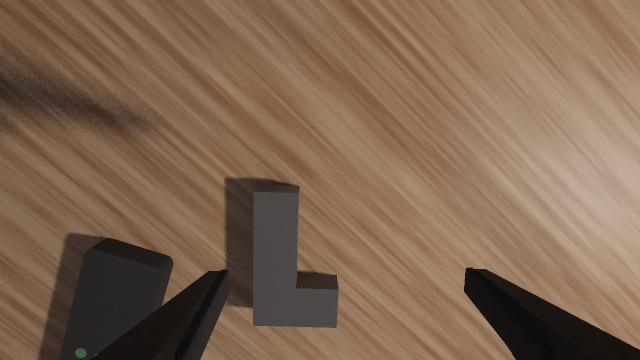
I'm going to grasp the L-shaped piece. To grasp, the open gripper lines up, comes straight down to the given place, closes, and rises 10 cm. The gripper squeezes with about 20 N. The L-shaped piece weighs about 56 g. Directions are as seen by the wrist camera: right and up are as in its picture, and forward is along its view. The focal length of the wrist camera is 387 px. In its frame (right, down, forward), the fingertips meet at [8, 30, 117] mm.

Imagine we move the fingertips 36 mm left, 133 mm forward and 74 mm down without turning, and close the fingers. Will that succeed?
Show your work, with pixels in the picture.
Open fingertips: [221, 341] and [331, 340]
Their height above the table: 18 mm
Way in: clear.
Between the pads: nothing. They close 7 mm to the side of it.
Answer: No.

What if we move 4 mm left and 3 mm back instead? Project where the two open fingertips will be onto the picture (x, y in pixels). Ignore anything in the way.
[212, 283] and [453, 281]

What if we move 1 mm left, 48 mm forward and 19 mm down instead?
[253, 296] and [420, 295]

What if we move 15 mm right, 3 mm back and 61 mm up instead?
[278, 75] and [519, 76]

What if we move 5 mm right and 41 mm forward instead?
[265, 254] and [439, 253]
